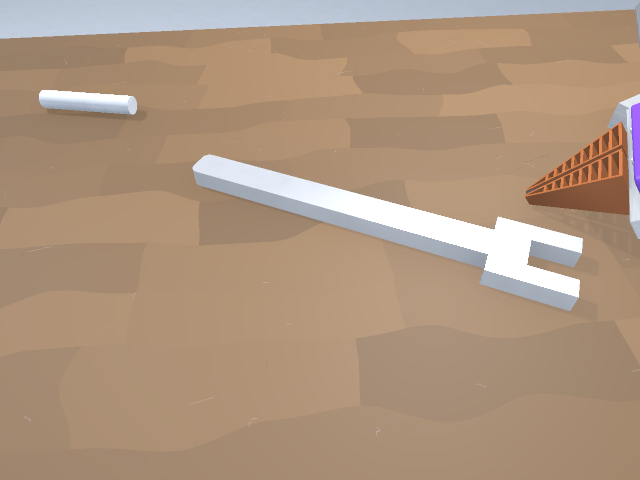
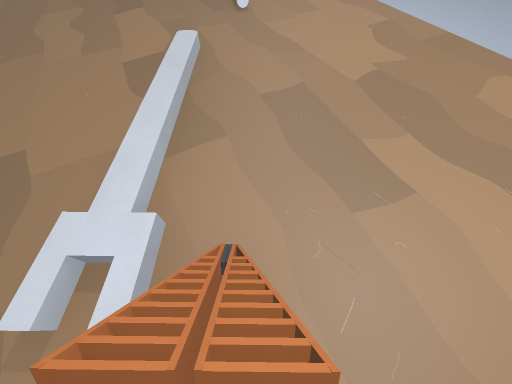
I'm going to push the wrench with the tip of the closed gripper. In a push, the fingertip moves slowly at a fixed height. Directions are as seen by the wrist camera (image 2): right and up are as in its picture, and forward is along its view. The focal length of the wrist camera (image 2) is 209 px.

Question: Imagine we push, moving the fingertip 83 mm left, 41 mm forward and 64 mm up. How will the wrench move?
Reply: It slides, and turns clockwise by about 20° (seen from above).
